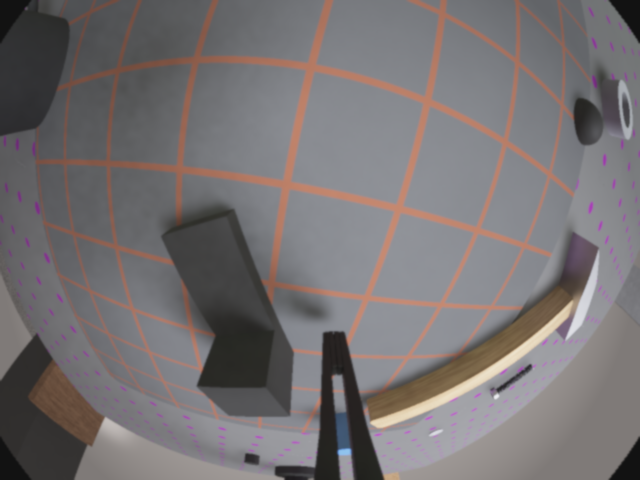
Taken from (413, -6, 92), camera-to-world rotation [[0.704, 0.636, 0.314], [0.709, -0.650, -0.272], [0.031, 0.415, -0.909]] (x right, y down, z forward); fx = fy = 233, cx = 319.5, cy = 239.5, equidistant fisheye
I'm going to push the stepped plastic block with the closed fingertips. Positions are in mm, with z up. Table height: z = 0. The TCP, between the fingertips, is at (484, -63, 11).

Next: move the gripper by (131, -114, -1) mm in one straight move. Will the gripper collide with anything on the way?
Yes

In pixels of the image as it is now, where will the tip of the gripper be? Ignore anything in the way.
(337, 435)
